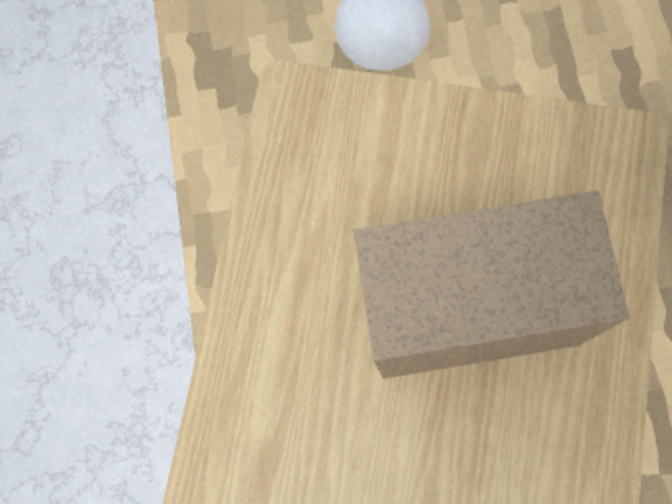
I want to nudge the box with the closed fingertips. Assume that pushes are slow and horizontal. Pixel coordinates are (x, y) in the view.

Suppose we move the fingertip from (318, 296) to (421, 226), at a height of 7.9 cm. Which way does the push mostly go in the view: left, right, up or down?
right

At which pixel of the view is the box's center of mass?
(479, 294)

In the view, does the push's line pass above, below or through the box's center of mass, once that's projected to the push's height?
Above it

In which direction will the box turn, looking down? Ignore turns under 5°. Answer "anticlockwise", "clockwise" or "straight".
clockwise
